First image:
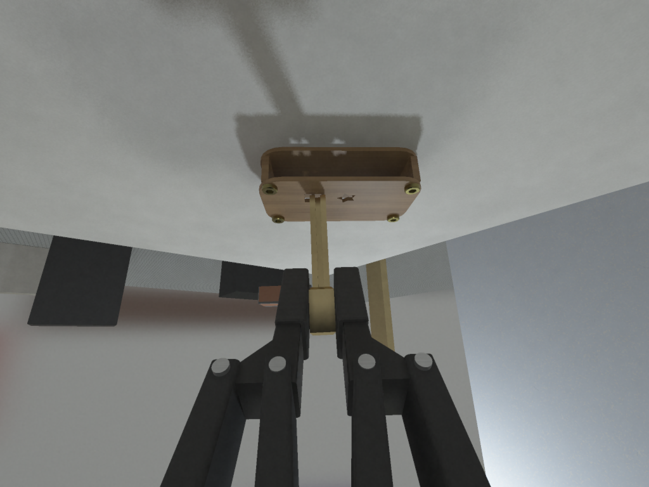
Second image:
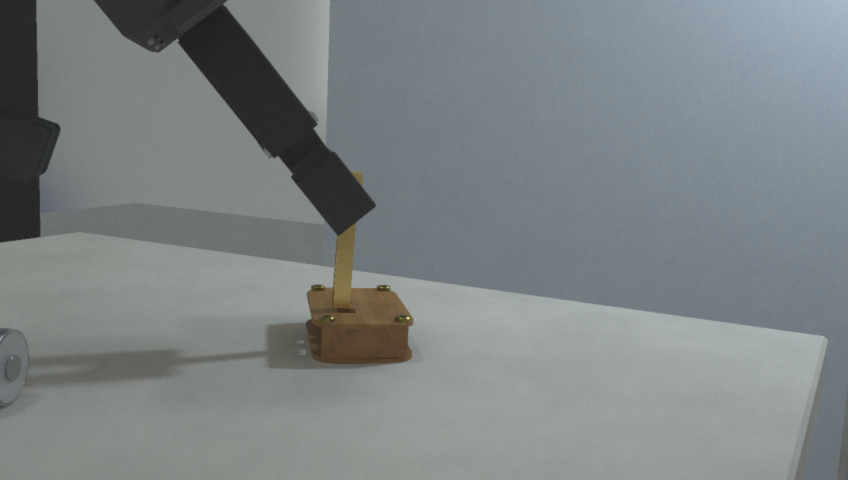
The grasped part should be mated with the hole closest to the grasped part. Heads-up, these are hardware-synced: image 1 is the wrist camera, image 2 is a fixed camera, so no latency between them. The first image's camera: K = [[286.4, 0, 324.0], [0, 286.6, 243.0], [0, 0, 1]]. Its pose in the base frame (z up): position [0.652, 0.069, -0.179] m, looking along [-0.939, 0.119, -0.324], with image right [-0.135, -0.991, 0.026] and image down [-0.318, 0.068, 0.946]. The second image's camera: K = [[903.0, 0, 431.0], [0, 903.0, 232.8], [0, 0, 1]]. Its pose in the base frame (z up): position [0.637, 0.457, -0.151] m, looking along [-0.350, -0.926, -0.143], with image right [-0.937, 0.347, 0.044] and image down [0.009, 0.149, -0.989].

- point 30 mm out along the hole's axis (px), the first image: [313, 261]
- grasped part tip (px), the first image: [317, 198]
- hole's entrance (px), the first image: [313, 198]
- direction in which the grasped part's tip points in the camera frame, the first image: [-0.04, -0.96, 0.28]
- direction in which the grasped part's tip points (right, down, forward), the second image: [-0.08, 0.99, 0.12]
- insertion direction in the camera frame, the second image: [-0.04, 0.99, 0.14]
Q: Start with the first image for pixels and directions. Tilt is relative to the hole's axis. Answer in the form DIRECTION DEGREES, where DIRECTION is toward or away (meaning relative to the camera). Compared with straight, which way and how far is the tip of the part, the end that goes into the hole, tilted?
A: toward 2
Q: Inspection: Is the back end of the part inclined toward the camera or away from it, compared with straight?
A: The back end is inclined 2° away from the camera.
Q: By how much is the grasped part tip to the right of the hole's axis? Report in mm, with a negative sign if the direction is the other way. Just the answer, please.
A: 2.1
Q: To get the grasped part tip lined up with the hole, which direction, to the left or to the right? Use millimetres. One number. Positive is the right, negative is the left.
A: -2.1
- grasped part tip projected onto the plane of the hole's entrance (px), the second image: [340, 309]
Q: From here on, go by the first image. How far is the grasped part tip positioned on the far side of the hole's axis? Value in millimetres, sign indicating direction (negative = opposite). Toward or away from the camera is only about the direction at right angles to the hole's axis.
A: -2.4
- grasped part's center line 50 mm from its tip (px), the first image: [322, 312]
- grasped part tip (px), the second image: [340, 306]
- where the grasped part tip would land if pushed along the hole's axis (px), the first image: [317, 195]
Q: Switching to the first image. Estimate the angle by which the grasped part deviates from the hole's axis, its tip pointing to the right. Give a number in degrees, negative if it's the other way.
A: -1
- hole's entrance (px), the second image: [346, 310]
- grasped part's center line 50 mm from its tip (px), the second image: [348, 191]
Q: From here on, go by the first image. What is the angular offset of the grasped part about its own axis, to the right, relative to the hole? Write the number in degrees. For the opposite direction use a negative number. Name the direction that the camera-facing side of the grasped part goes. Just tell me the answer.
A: -2
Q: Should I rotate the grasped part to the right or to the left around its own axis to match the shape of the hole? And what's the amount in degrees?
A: right, 2°
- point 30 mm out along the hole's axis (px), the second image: [348, 242]
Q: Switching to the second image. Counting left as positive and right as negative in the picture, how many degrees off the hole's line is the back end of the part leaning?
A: -2°
